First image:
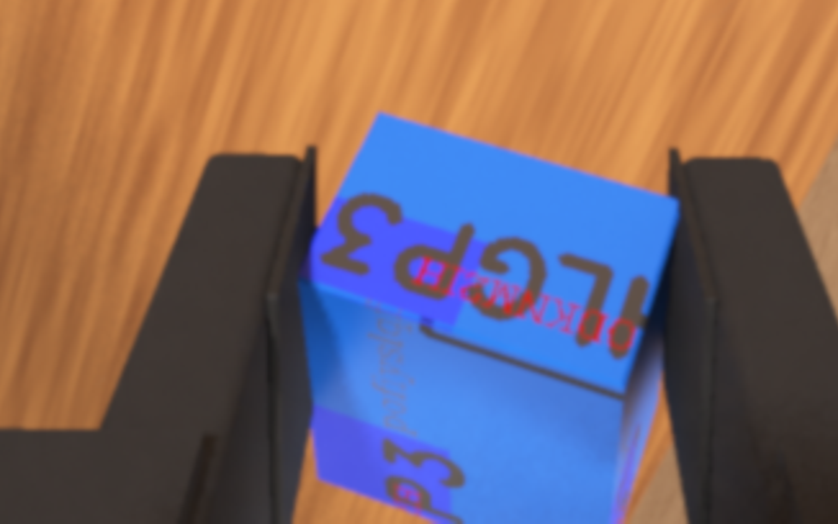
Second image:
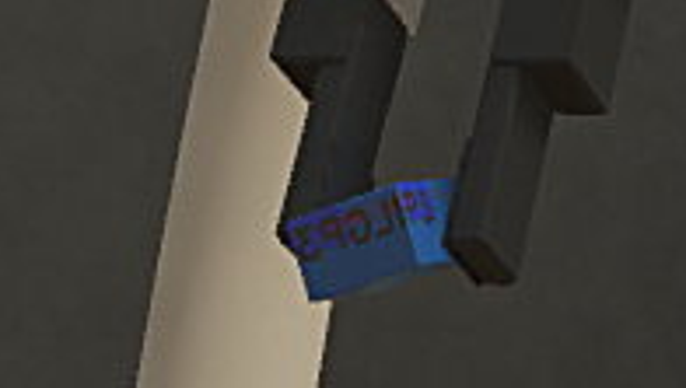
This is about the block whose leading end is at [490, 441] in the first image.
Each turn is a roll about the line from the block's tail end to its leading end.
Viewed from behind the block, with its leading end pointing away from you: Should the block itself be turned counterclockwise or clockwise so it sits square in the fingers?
counterclockwise

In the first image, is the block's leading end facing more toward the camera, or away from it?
away

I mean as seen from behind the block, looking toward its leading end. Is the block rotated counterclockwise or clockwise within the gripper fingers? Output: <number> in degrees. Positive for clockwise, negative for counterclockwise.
19

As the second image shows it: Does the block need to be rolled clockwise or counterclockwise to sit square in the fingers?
clockwise
